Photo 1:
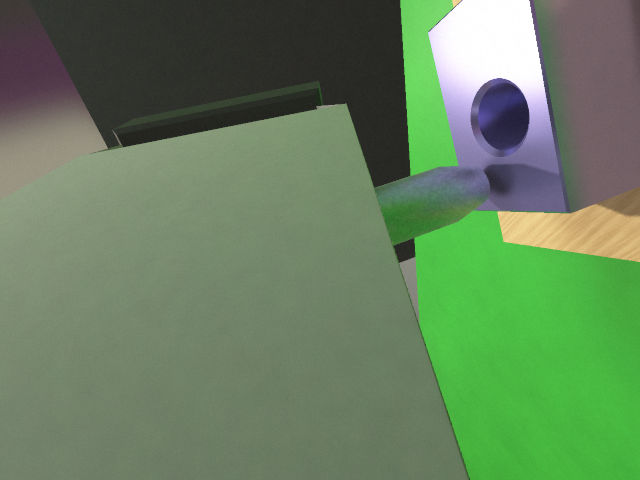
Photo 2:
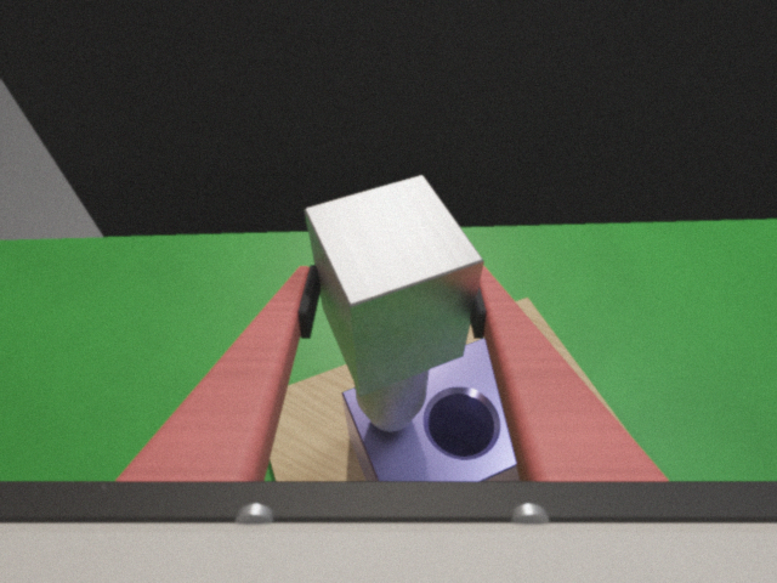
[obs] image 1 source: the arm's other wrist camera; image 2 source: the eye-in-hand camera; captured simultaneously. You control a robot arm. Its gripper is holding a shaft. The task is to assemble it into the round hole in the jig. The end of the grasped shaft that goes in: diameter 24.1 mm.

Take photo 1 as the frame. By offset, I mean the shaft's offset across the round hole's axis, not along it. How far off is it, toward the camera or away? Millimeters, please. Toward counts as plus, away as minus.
-14 mm

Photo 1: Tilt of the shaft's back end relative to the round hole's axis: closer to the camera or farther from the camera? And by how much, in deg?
0.0 degrees

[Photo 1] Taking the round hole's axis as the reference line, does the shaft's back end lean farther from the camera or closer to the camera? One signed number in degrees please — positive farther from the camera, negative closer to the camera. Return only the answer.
0.0

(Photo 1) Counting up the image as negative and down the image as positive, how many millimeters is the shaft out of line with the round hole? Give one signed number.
+22 mm

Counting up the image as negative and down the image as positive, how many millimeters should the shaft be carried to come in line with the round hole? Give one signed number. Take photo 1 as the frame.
-22 mm

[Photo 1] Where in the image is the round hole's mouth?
(497, 119)

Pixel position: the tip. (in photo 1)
(475, 185)

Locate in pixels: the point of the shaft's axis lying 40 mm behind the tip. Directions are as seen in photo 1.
(390, 214)

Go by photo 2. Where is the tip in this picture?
(391, 409)

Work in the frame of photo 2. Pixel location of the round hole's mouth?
(461, 421)

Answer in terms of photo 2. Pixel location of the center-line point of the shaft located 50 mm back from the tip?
(390, 333)

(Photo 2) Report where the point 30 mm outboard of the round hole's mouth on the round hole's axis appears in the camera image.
(471, 383)

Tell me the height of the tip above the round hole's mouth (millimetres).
6 mm

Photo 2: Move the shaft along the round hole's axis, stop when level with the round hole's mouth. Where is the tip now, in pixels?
(391, 416)

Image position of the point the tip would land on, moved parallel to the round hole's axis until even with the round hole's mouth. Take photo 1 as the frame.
(486, 180)

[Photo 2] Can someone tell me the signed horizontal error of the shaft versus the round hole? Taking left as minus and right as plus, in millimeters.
-26 mm

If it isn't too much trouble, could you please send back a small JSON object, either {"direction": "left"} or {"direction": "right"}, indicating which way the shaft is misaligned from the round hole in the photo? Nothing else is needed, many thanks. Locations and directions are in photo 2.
{"direction": "left"}
